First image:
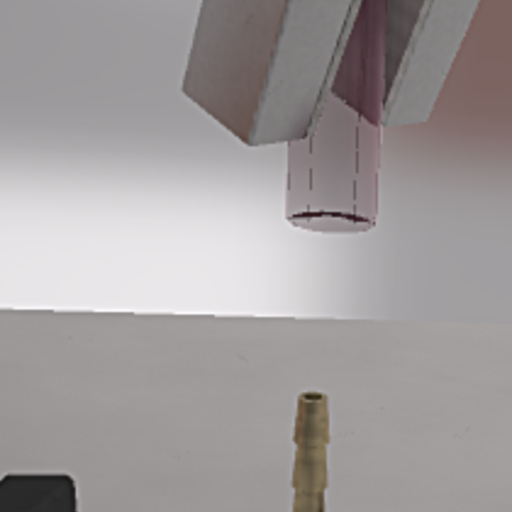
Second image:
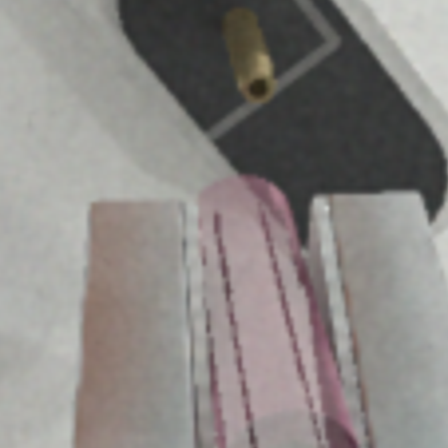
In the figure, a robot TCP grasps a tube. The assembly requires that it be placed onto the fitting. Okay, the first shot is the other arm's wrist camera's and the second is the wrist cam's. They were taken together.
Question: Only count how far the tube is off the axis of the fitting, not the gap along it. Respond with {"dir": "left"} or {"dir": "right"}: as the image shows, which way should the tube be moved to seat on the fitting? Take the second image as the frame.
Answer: {"dir": "right"}
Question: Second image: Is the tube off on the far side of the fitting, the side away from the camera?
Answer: Yes
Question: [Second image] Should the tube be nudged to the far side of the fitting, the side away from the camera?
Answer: No
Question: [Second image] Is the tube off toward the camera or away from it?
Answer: away
